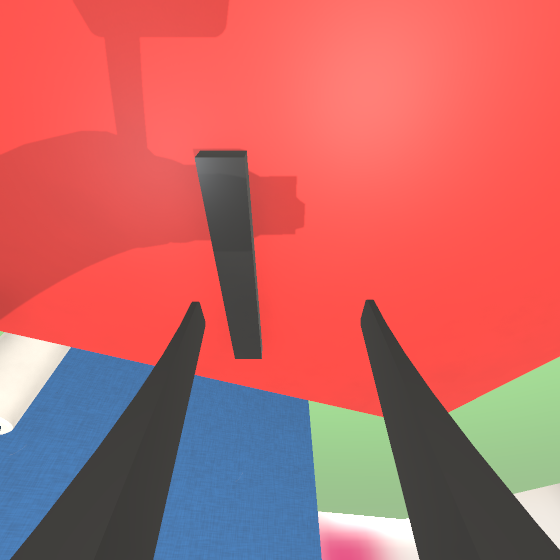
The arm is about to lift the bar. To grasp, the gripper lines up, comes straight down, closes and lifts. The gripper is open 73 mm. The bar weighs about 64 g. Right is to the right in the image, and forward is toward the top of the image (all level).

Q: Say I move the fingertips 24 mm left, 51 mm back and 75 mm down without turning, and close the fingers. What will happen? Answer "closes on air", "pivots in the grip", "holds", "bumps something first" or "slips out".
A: holds
